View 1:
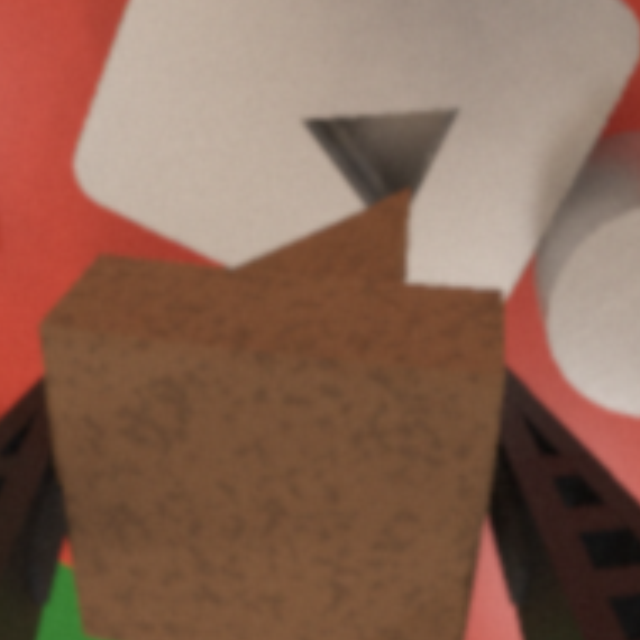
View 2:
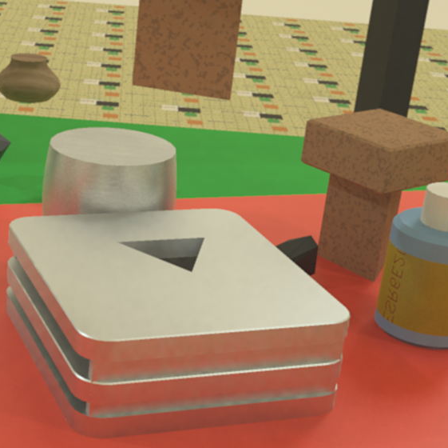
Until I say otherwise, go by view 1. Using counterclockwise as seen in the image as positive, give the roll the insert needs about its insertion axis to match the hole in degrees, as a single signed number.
-22
